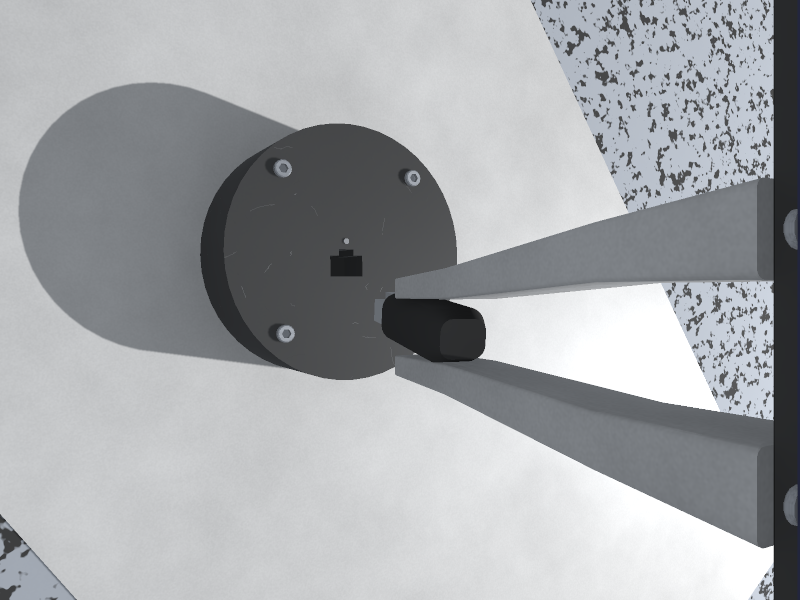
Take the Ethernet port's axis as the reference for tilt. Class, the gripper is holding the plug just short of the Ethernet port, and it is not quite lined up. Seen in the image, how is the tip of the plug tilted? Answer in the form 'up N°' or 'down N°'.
up 5.7°
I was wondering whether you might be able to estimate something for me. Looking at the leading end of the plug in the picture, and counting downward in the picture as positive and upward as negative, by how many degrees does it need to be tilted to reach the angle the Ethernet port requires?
+5.7°
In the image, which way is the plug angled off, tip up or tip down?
Tip up
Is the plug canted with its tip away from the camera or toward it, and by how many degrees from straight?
Tip away from the camera, 11.2°
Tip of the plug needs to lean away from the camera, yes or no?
No
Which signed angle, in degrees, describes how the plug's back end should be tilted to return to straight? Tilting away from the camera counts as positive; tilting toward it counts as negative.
+11.2°
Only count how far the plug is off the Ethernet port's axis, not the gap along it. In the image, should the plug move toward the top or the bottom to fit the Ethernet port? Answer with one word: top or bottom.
top
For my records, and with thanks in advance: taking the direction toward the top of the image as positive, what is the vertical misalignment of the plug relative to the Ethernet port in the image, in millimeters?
-14.5 mm
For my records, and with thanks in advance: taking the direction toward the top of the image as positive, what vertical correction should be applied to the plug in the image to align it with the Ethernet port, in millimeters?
+14.5 mm
